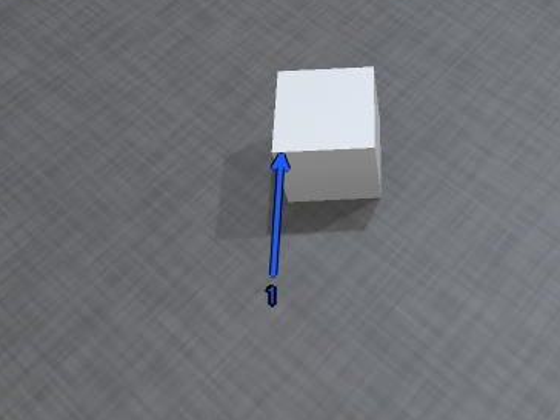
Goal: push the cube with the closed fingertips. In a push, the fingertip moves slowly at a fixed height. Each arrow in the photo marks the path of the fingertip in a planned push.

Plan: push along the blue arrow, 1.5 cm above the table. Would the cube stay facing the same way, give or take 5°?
No
